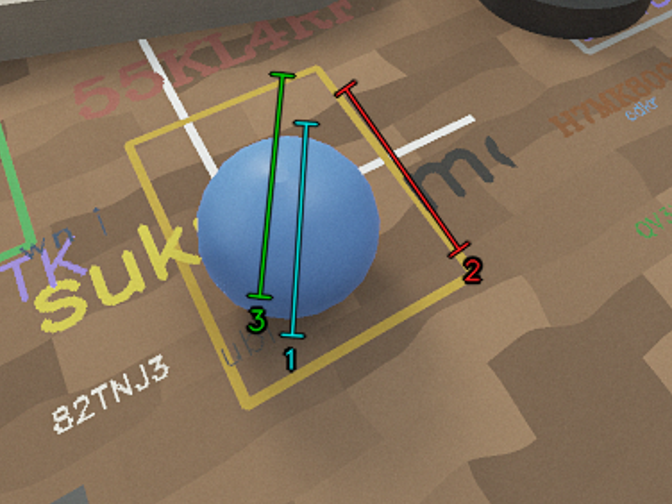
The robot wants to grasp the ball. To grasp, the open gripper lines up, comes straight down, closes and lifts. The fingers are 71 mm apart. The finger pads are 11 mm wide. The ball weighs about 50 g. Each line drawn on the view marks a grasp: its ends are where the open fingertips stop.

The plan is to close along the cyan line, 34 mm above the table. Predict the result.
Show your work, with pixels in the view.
Open fingertips: (306, 123) and (292, 335)
Way in: clear.
The fingers overlap it by 21 mm from their tips.
Width at the pads: 51 mm
Once gripped, the pads press on it about 10° from head-on.
Weight: about 50 g
Center of mass: (289, 226), 4 mm horizontally from the middle of where it's gripped
The pads can hold that.
Answer: It's held firmly, and lifts cleanly.
